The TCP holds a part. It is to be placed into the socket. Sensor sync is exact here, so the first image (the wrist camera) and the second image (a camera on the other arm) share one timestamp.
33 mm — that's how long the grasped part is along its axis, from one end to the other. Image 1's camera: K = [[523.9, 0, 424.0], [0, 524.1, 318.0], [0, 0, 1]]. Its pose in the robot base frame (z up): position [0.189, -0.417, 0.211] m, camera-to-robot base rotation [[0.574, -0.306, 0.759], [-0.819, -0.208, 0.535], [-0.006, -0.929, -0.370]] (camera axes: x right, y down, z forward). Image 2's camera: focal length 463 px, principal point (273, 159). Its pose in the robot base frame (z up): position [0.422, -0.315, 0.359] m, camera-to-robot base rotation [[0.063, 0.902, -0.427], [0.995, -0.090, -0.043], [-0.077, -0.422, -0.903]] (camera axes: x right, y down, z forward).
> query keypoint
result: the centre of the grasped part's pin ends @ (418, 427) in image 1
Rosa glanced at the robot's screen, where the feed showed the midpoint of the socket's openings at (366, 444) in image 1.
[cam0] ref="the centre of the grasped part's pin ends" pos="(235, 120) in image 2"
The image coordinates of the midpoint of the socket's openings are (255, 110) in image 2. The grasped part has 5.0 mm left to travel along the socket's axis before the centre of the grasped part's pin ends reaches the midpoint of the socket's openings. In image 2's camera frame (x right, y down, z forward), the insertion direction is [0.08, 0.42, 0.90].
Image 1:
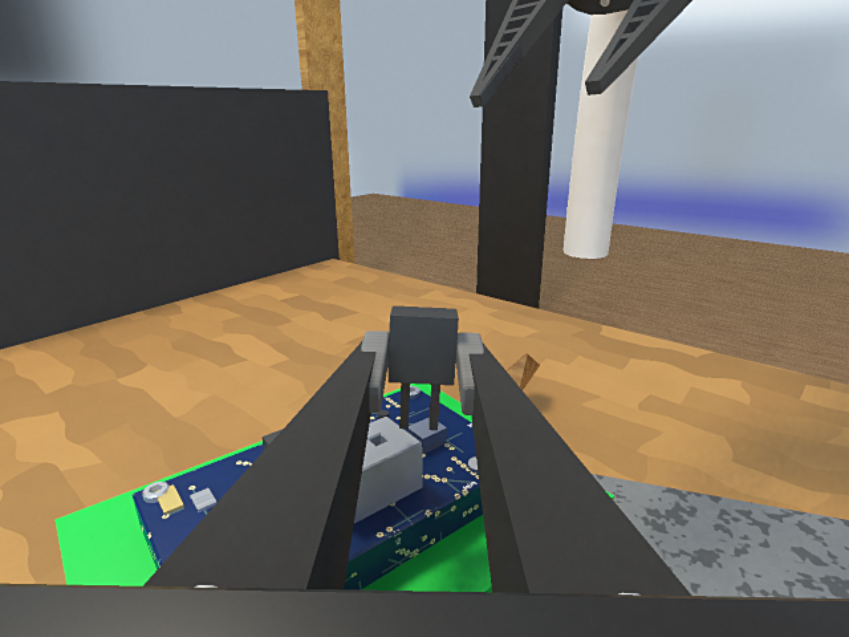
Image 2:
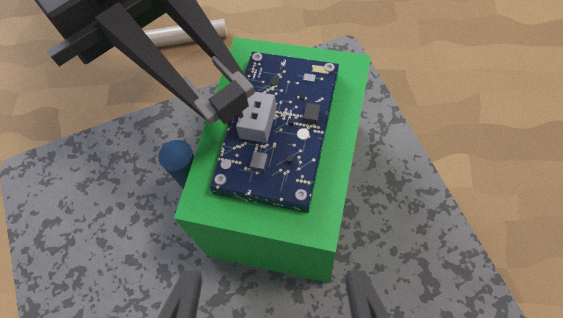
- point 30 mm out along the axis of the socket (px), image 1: (360, 344)
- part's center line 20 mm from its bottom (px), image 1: (422, 358)
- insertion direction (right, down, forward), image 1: [0.01, 0.93, 0.37]
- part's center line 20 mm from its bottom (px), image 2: (230, 105)
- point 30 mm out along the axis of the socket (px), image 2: (249, 80)
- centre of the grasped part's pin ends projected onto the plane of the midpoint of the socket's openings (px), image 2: (236, 124)
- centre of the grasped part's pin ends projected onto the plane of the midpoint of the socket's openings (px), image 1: (418, 443)

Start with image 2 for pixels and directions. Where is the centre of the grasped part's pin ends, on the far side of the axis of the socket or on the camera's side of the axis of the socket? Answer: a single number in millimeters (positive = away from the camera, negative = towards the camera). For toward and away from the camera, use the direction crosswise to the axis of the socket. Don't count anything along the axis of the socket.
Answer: -6

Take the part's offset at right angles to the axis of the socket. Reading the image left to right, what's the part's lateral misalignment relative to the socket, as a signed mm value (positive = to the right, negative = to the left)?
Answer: -13 mm

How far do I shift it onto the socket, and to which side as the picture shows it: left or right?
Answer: 13 mm to the right

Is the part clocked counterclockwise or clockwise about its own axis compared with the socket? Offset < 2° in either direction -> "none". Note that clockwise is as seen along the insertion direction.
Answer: clockwise

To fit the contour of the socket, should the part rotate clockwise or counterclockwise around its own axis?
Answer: counterclockwise

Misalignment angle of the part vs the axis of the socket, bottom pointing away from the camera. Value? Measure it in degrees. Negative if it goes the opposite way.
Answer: 7

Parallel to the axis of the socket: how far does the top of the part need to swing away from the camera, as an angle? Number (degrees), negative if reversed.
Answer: 7

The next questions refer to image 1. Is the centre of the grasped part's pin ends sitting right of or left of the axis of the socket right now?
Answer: right

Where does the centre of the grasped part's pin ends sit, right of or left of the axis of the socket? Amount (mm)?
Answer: 14 mm right

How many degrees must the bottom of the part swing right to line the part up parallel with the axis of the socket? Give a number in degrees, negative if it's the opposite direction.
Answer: 4

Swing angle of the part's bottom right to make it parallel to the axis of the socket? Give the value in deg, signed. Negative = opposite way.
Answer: 4

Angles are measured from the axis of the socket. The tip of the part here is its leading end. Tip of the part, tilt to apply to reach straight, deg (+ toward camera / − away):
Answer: -6°

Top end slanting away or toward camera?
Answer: away
